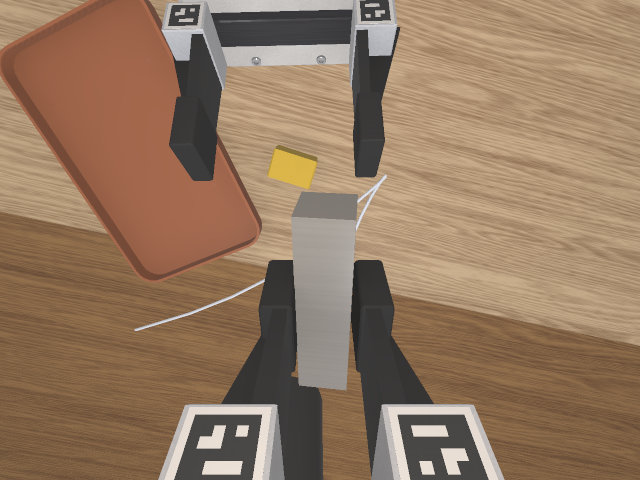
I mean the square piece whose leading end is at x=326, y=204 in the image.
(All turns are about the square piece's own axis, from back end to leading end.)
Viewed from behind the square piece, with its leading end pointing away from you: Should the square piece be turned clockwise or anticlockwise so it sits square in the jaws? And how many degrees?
Clockwise, 7 deg
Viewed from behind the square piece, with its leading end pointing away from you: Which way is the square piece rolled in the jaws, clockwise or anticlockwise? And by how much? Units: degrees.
Anticlockwise, 7 deg
